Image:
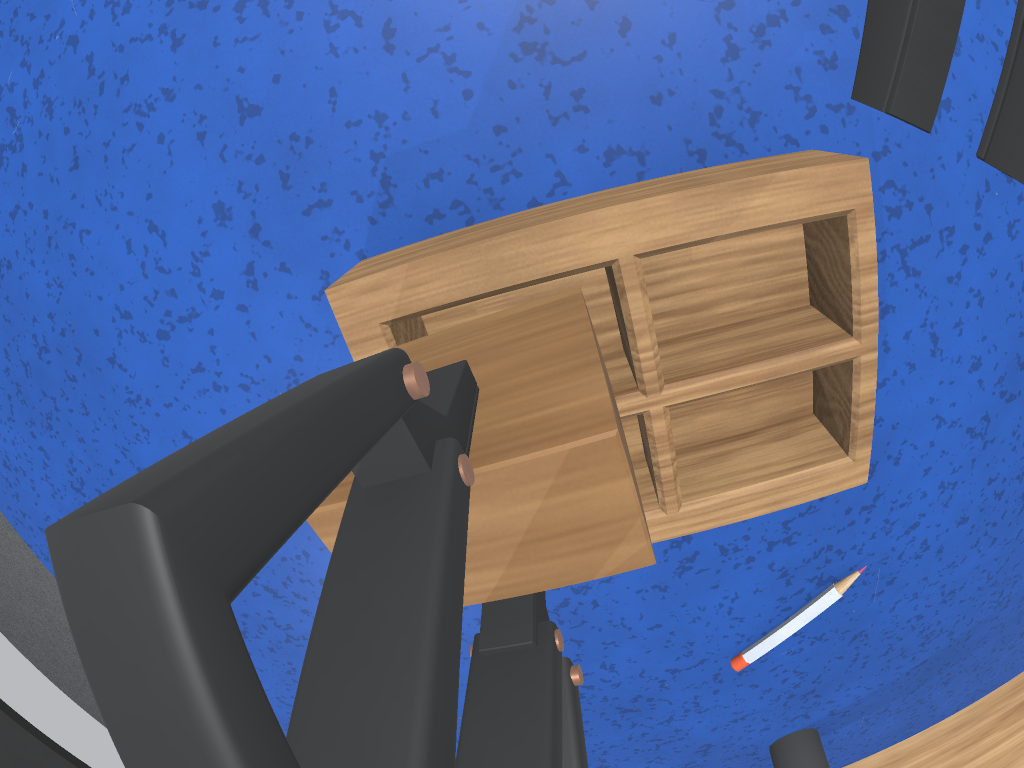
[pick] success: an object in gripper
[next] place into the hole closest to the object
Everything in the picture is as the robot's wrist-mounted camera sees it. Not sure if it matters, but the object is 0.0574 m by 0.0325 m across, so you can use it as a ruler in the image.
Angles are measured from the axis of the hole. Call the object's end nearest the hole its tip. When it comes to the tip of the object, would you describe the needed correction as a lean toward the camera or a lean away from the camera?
Away

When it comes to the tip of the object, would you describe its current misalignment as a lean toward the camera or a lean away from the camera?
Toward

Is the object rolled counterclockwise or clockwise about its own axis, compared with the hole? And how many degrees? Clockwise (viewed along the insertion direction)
Counterclockwise, 4°

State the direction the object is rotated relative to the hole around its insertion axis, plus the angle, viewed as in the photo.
counterclockwise, 4°

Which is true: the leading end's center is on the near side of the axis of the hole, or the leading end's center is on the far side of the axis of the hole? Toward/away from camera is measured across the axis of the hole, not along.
Far side

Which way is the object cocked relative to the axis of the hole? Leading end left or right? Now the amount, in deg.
Left, 1°
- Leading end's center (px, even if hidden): (497, 368)
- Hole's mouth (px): (516, 361)
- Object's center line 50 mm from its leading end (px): (485, 486)
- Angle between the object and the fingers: 0°
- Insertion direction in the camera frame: [0.04, -0.45, 0.89]
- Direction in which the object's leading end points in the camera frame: [0.03, -0.49, 0.87]
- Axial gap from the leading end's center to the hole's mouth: 1 mm
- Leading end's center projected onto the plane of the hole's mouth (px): (498, 367)
